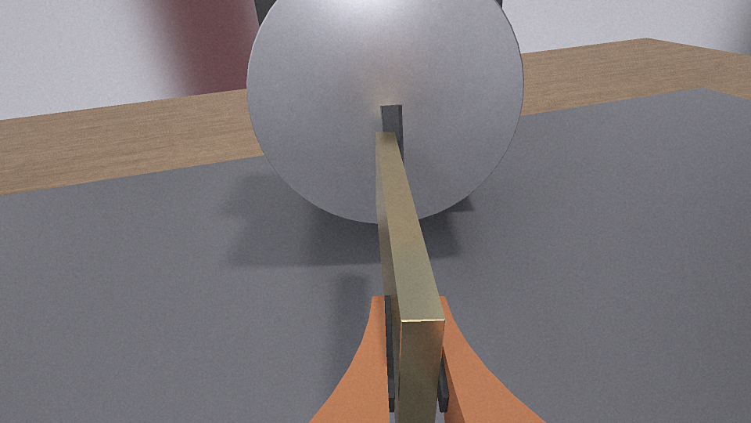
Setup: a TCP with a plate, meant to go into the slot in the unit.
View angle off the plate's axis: 22 deg
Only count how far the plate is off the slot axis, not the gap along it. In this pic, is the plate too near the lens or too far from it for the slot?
Too far
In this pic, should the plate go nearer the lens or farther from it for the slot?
Nearer
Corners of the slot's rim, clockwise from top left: [381, 107], [401, 105], [404, 175], [386, 177]
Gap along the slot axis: 9.8 mm
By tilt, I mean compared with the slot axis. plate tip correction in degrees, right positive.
2
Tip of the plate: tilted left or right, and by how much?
Left by 2°
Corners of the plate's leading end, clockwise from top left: [375, 131], [394, 131], [392, 201], [375, 202]
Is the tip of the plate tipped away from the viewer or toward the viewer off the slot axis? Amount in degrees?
Away, 3 deg
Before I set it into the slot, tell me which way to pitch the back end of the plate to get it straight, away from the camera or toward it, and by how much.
Away from the camera by 3°
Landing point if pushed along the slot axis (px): [384, 157]
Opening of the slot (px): [393, 143]
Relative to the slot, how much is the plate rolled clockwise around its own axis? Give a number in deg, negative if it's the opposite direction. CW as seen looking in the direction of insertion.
4
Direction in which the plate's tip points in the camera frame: [-0.04, -0.46, 0.89]
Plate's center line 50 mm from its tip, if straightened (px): [388, 244]
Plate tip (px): [384, 168]
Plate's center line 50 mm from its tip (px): [395, 235]
